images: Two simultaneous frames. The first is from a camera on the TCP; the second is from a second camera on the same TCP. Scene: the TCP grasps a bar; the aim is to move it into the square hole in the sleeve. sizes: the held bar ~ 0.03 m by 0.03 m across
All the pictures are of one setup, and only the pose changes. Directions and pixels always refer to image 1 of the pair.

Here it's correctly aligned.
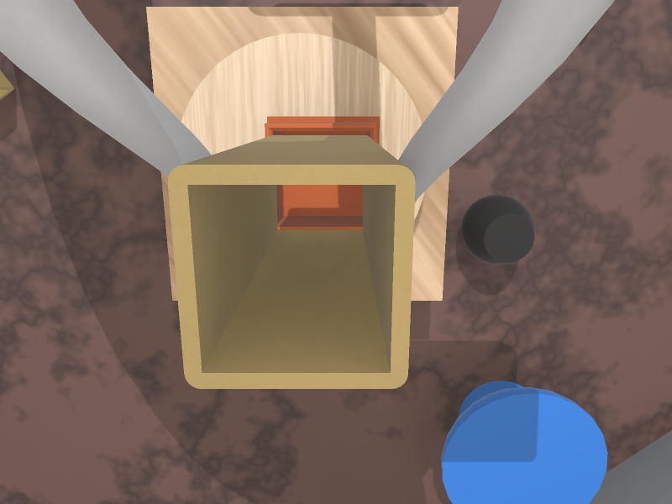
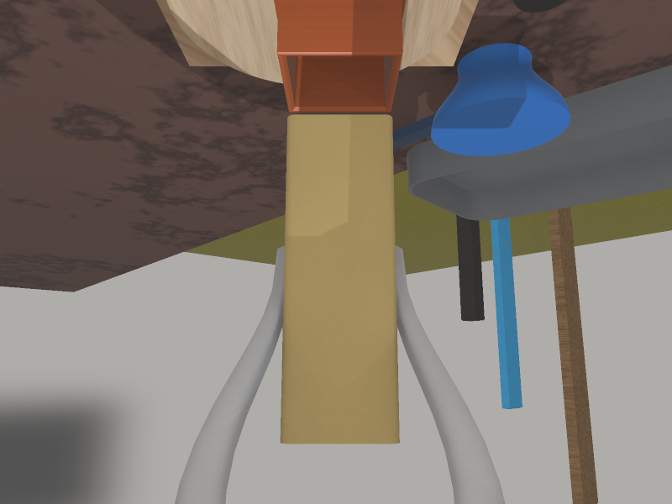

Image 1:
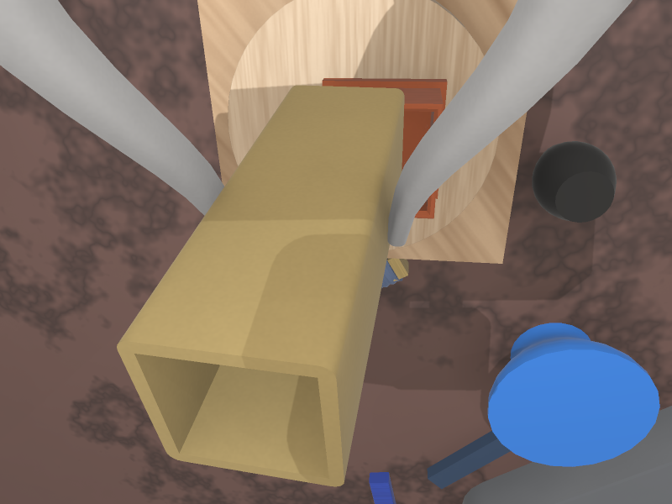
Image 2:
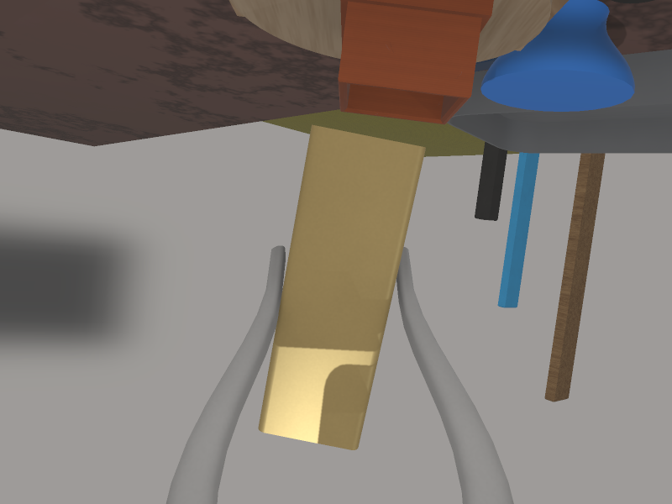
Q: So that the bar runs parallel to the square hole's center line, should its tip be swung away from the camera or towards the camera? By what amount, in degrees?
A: away, 10.5°
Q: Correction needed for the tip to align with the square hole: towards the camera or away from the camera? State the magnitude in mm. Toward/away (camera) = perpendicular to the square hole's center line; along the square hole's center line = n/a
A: away, 8.4 mm
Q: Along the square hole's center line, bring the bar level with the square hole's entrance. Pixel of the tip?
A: [352, 127]

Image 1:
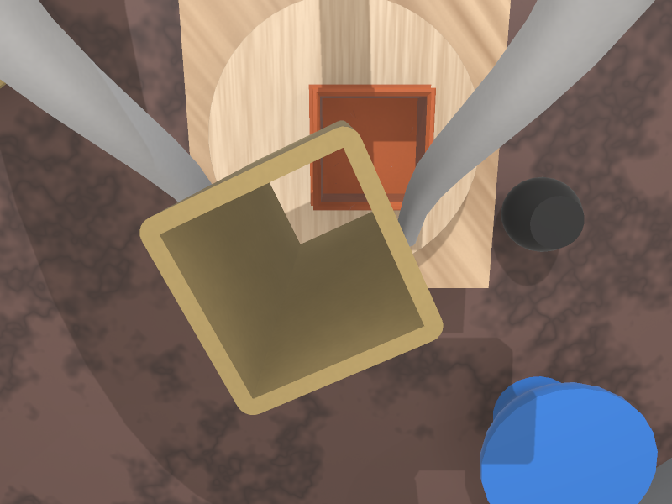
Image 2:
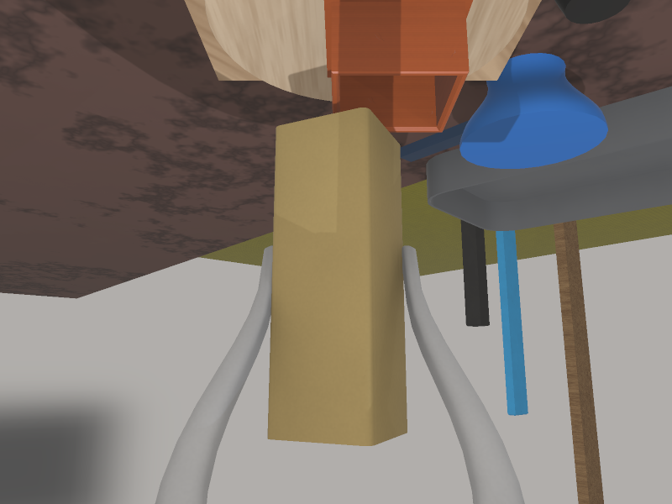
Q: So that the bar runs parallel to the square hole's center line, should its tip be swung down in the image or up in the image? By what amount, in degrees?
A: 0.0°
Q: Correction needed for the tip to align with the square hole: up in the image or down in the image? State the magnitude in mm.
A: up, 10.4 mm
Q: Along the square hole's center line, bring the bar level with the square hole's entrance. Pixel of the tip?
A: [320, 186]

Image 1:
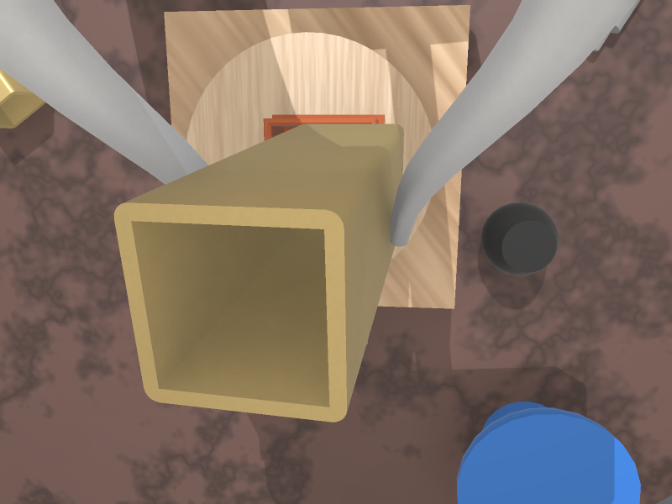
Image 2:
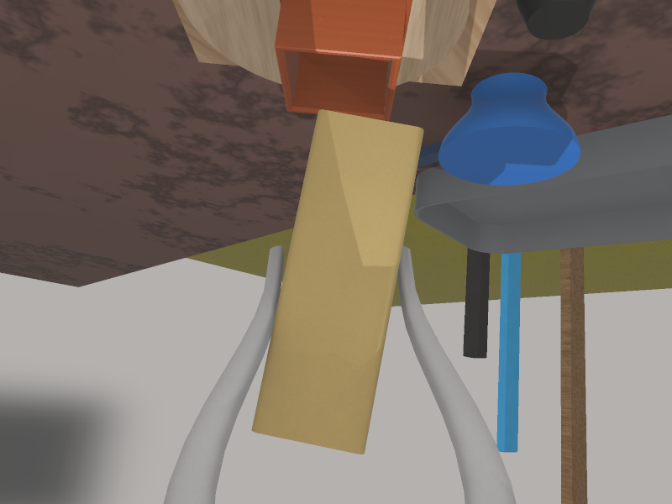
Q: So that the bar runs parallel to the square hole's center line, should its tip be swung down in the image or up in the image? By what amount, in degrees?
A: down, 7.8°
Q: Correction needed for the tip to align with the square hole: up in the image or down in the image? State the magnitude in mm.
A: down, 0.8 mm
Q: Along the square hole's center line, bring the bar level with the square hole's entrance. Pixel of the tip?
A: [354, 173]

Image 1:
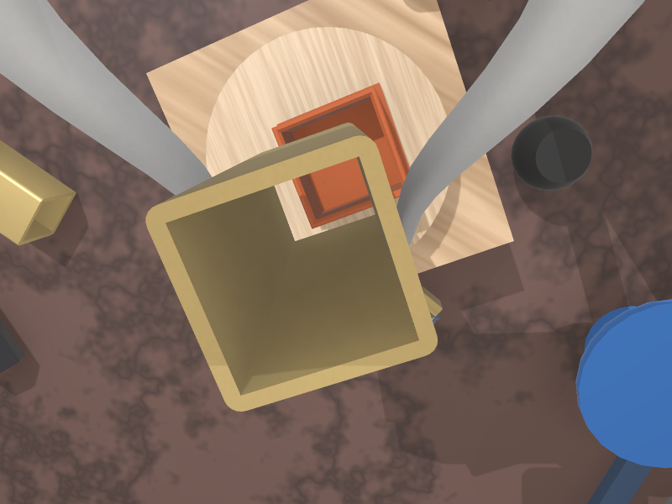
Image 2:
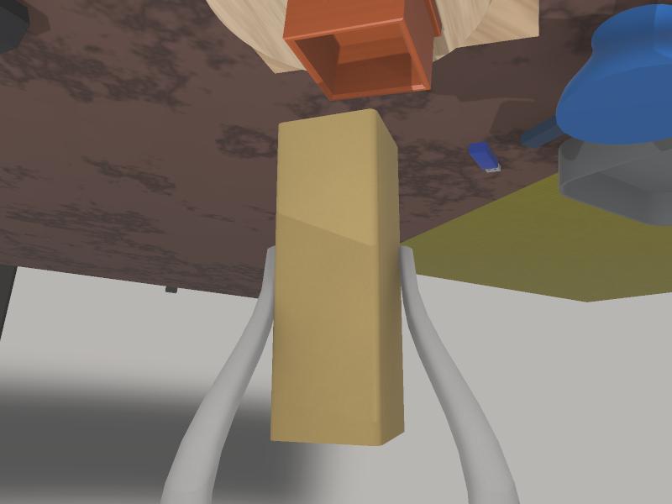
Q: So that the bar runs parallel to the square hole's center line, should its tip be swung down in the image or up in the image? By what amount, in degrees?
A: down, 1.0°
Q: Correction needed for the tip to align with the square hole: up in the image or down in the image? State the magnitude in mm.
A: up, 6.5 mm
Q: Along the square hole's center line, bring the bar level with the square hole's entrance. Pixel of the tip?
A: [328, 180]

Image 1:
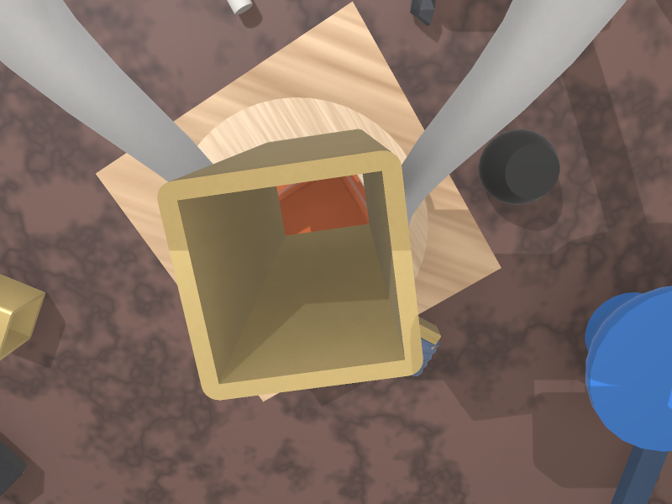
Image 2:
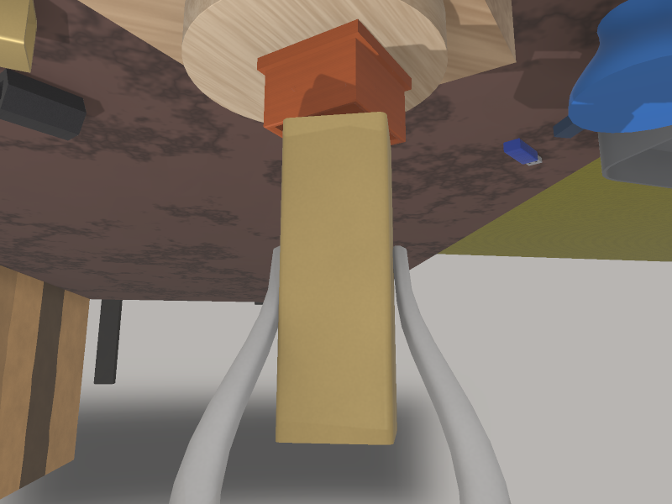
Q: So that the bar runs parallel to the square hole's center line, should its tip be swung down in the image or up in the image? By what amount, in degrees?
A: 0.0°
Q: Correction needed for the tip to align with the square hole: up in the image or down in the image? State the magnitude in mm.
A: down, 17.3 mm
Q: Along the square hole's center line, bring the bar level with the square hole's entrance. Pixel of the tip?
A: [321, 184]
